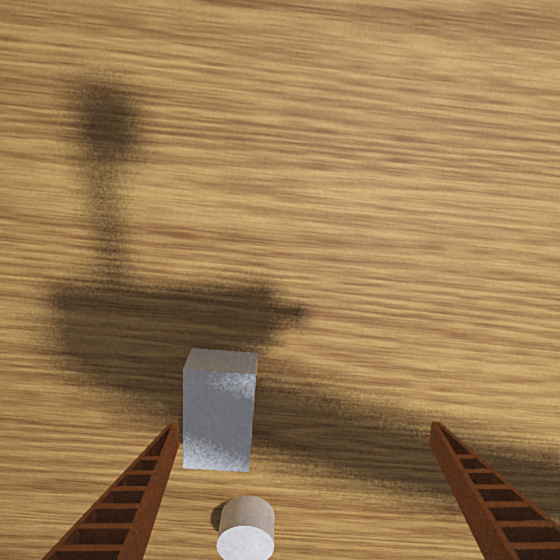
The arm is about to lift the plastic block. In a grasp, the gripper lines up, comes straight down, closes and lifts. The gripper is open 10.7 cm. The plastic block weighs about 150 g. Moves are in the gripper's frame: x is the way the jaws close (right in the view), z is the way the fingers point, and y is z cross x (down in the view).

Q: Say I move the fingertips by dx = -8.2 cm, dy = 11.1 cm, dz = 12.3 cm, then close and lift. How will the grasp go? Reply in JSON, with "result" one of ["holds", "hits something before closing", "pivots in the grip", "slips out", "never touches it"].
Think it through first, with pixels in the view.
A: Open fingertips: (129, 435) and (258, 435)
Their height above the table: 2.2 cm
Way in: clear.
The fingers overlap it by 0.9 cm from their tips.
Width at the pads: 5.7 cm
Once gripped, the pads press on it about 10° from head-on.
Weight: about 150 g
Center of mass: (220, 410), 2.0 cm horizontally from the middle of where it's gripped
The pads can hold that.
Answer: {"result": "holds"}
